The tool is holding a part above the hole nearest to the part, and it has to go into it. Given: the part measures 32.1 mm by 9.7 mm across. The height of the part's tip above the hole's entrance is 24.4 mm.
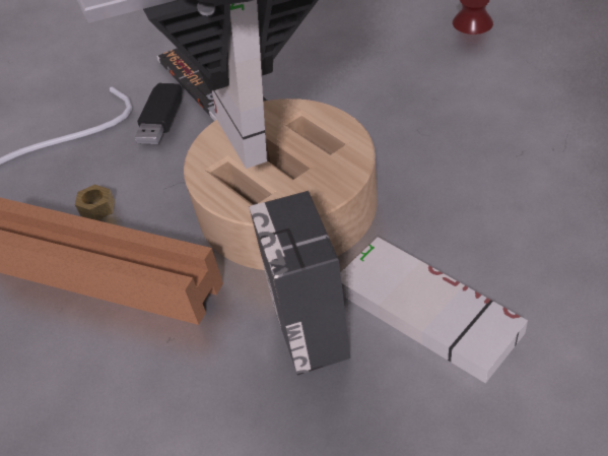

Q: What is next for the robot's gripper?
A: Swing the part's upper end 5° to the left and 9° further from the camera, pivoting on its bottom. Twist it 16° anticlockwise, as seen from its upper end. Move the part 0.0048 m to the left and 0.0020 m further from the camera. Then push it straight in.
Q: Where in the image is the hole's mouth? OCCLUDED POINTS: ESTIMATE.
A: (240, 180)
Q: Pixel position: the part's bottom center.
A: (241, 139)
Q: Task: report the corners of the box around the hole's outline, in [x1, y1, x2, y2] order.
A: [209, 158, 271, 203]
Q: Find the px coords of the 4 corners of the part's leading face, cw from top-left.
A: (215, 118), (236, 112), (266, 161), (245, 168)
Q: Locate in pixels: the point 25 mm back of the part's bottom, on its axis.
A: (236, 97)
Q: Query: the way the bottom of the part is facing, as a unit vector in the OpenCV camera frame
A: [-0.12, 0.50, 0.86]
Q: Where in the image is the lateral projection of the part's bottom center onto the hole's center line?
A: (229, 138)
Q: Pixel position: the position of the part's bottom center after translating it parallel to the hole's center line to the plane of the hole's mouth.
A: (250, 181)
